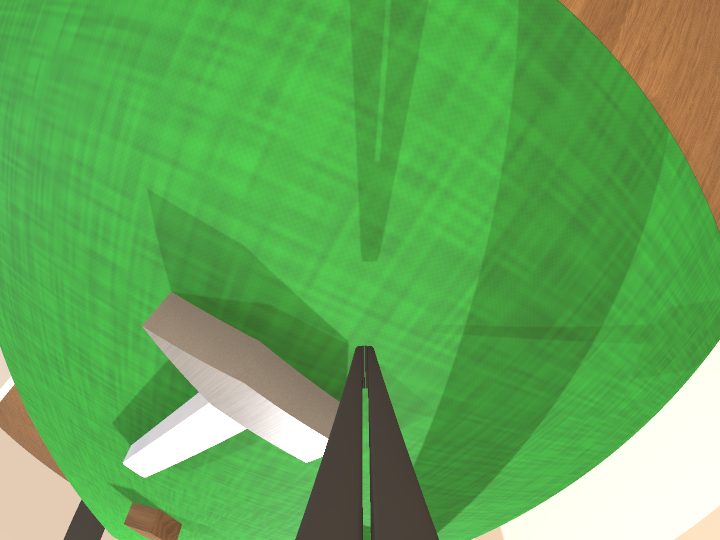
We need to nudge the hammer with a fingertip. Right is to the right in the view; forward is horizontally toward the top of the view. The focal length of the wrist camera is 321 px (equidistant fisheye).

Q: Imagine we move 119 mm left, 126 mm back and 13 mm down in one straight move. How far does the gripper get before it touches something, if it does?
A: About 39 mm

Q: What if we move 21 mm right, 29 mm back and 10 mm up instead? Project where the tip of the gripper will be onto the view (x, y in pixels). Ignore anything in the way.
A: (414, 416)
